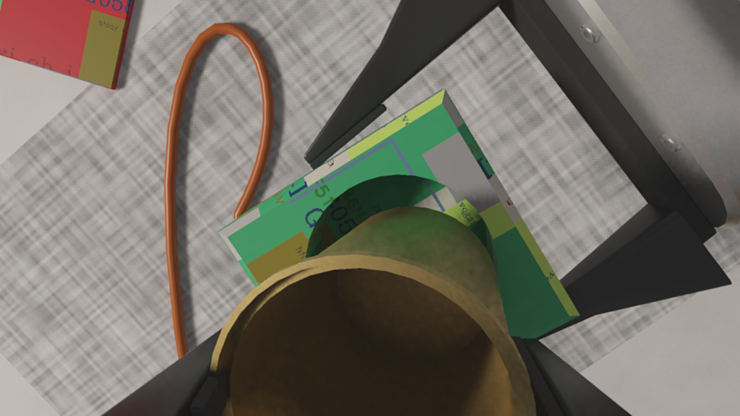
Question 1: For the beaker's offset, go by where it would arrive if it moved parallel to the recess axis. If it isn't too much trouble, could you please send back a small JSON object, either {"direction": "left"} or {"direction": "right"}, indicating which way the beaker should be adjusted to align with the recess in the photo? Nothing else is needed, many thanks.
{"direction": "left"}

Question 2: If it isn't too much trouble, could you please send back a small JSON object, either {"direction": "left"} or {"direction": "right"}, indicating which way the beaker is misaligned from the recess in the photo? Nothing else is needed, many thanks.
{"direction": "right"}

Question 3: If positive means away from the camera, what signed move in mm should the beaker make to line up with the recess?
-3 mm

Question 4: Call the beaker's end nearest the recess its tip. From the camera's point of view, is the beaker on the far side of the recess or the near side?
The far side

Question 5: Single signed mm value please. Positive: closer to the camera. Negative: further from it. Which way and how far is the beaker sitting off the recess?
-3

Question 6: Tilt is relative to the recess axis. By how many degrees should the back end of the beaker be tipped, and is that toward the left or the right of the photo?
6.7°, toward the right.

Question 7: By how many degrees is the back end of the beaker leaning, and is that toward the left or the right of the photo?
6.7°, toward the left.
